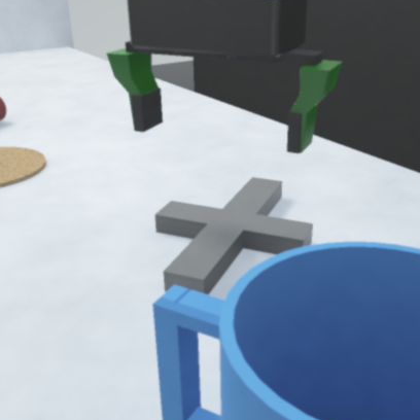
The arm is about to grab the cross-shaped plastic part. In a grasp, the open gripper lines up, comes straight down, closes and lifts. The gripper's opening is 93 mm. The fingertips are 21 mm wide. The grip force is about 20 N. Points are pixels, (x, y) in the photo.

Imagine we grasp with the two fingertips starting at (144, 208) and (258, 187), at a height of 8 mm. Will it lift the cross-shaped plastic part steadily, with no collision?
No.
